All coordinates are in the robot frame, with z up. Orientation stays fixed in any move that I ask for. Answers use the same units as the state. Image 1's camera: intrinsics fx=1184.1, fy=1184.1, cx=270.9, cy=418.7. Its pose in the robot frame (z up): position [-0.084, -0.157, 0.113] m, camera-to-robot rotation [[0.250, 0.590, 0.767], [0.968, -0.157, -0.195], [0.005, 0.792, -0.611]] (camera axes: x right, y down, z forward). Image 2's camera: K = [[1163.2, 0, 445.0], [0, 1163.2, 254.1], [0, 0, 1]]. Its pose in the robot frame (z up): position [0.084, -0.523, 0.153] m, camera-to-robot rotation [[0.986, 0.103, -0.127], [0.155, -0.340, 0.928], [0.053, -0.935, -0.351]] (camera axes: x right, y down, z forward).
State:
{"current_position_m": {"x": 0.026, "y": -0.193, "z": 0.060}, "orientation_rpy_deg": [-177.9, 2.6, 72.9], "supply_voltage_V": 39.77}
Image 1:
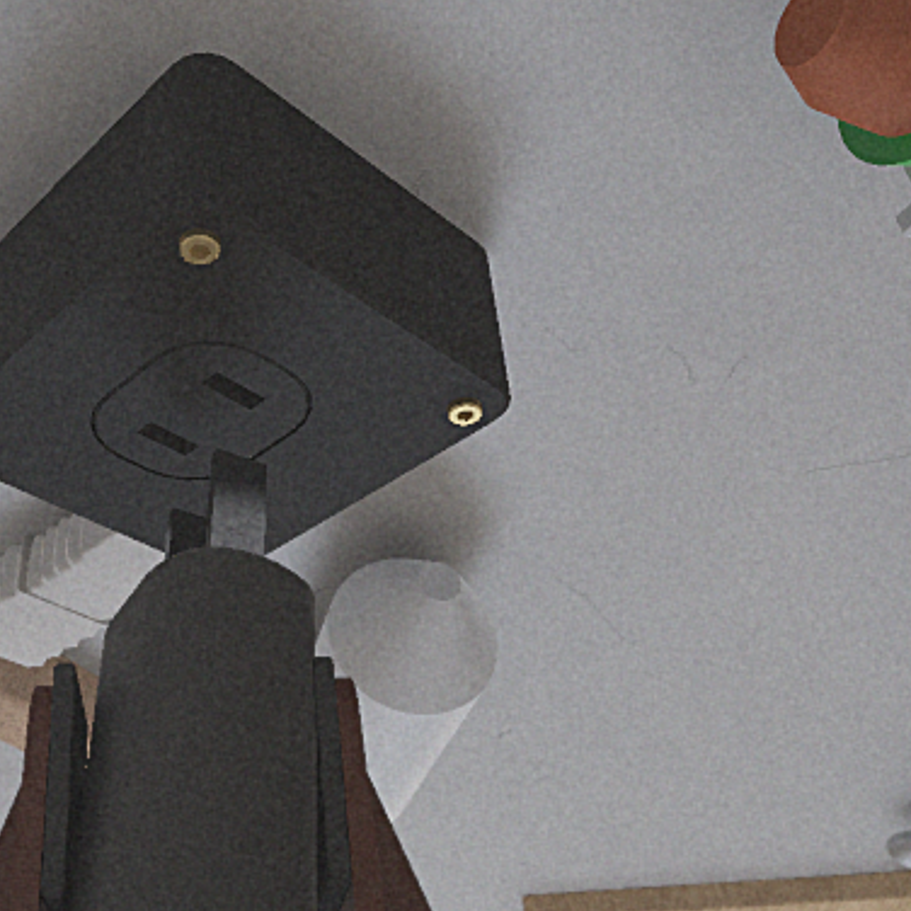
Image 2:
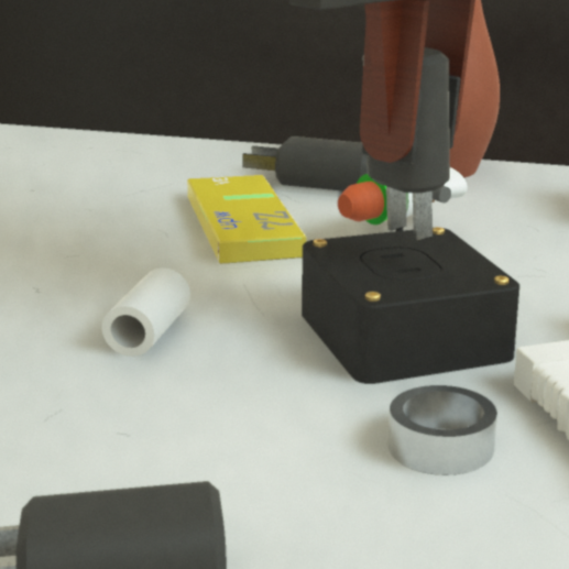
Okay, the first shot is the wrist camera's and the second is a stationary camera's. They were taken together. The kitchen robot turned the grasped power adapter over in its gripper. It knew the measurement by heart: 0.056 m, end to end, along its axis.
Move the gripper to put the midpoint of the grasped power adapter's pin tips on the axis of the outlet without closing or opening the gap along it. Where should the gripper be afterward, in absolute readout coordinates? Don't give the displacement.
{"x": 0.024, "y": -0.195, "z": 0.060}
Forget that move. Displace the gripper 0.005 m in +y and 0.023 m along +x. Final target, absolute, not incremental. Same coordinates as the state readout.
{"x": 0.049, "y": -0.188, "z": 0.060}
